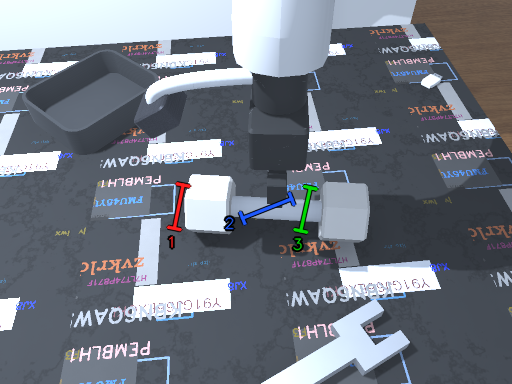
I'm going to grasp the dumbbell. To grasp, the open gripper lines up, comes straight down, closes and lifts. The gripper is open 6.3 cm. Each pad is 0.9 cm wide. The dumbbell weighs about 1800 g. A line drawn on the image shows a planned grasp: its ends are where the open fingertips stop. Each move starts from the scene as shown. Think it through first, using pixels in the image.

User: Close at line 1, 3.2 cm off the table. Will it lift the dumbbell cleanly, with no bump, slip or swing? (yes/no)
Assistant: Open fingertips: (174, 228) and (183, 185)
Way in: clear.
Between the pads: nothing. They close 0.7 cm to the side of it.
Answer: no

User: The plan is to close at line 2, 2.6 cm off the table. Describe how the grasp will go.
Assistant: Open fingertips: (242, 218) and (291, 198)
Way in: a finger hits the dumbbell at (226, 199).
Answer: A finger hits the dumbbell on the way in.
